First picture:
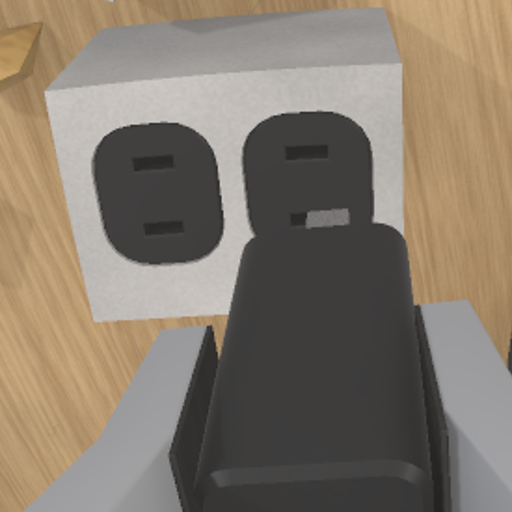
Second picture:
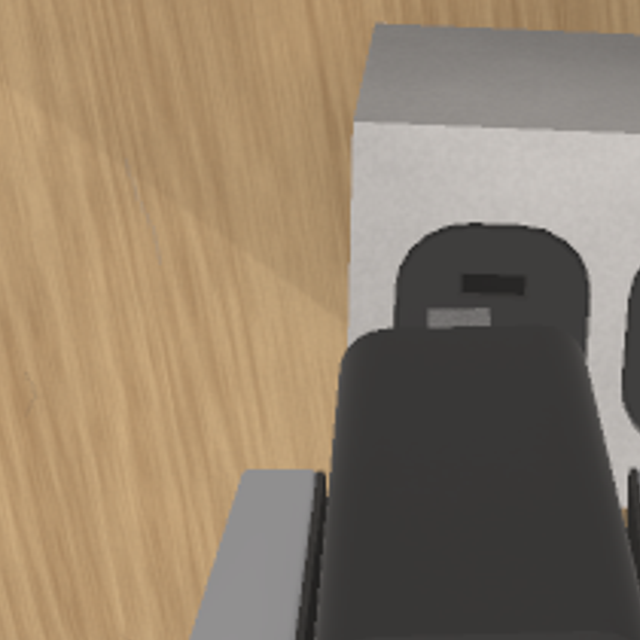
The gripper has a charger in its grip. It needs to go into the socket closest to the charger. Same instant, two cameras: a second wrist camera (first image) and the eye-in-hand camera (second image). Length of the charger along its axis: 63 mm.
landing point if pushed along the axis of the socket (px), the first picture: [331, 205]
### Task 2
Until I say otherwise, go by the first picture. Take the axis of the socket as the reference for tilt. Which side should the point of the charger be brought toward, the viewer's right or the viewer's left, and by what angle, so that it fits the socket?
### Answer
The viewer's left, 2°
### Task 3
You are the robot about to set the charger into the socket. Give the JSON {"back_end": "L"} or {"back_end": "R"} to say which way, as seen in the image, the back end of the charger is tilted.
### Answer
{"back_end": "L"}
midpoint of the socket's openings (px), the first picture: [308, 187]
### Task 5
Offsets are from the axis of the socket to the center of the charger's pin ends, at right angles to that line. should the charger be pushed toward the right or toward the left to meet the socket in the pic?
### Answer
toward the left
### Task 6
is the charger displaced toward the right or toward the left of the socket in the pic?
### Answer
toward the right
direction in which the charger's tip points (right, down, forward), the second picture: [-0.03, -0.29, 0.96]
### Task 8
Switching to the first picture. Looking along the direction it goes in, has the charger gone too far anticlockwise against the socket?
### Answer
Yes
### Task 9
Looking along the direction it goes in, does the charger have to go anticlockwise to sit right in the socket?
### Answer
No
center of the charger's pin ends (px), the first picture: [332, 248]
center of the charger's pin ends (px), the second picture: [459, 369]
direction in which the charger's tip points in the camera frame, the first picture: [-0.01, -0.59, 0.81]
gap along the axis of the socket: 15.6 mm
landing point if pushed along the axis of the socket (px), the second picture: [459, 305]
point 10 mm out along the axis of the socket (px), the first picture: [308, 213]
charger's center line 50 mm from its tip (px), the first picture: [324, 473]
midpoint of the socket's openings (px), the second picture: [490, 336]
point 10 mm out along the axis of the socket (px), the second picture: [492, 378]
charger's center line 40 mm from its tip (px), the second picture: [474, 601]
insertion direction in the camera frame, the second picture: [0.01, -0.30, 0.95]
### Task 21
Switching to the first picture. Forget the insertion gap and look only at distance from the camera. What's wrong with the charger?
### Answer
Too far from the camera.
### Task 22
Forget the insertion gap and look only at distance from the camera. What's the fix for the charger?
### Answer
Move it toward the camera.
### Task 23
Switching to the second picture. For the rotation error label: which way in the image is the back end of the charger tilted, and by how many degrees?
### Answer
Right, 2°
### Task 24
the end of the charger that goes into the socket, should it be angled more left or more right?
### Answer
right
